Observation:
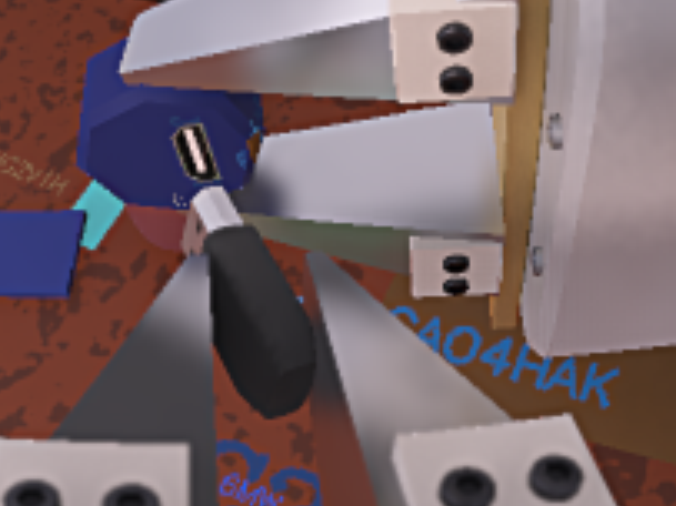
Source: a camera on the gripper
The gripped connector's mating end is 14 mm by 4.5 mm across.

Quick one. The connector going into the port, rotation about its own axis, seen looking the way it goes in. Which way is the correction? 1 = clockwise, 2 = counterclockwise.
2

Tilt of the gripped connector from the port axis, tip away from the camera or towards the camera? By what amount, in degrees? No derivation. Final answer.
away, 6.1°

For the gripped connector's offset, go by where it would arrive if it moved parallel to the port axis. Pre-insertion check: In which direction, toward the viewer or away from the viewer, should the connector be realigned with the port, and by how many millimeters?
Away from the viewer, 6 mm
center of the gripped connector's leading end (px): (199, 219)
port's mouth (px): (195, 154)
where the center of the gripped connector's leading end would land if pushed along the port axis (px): (197, 131)
